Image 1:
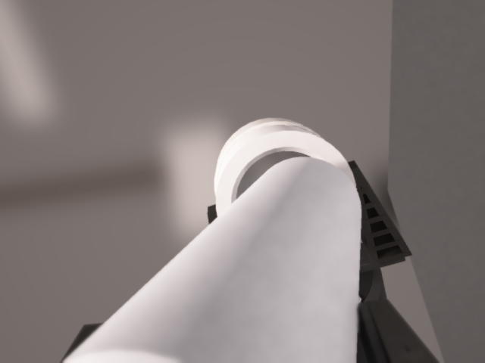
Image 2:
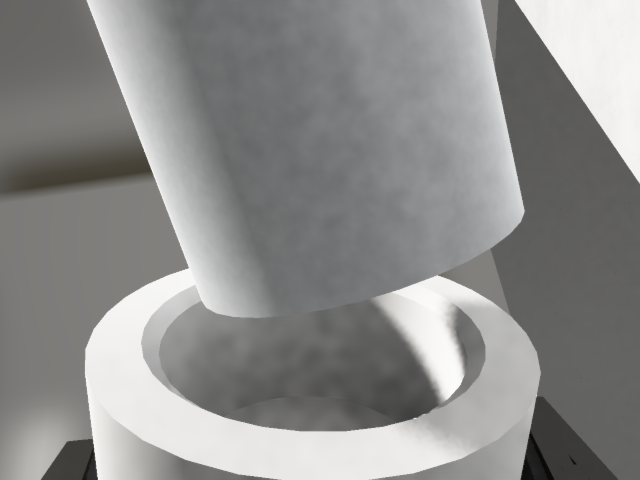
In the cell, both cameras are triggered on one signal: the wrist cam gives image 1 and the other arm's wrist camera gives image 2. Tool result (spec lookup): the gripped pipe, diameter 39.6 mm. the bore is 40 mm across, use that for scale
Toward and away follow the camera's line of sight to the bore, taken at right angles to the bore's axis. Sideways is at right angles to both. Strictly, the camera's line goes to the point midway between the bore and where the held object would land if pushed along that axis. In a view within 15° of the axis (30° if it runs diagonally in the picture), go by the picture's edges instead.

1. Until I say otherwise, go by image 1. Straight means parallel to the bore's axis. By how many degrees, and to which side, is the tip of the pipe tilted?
18° to the right
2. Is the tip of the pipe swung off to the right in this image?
Yes.
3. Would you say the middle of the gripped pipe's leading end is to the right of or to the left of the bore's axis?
right
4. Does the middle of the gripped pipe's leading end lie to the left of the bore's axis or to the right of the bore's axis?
right
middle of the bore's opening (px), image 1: x=286, y=201
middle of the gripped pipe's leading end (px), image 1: x=304, y=210
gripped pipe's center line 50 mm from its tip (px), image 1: x=274, y=275
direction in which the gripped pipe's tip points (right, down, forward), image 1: [0.30, -0.25, 0.92]
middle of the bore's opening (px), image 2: x=314, y=322
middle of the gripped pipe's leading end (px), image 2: x=355, y=242
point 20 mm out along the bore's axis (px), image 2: x=320, y=174
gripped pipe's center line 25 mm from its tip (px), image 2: x=294, y=36
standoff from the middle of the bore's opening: 11.8 mm
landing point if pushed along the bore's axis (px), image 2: x=350, y=327
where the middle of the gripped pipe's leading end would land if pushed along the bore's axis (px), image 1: x=298, y=201
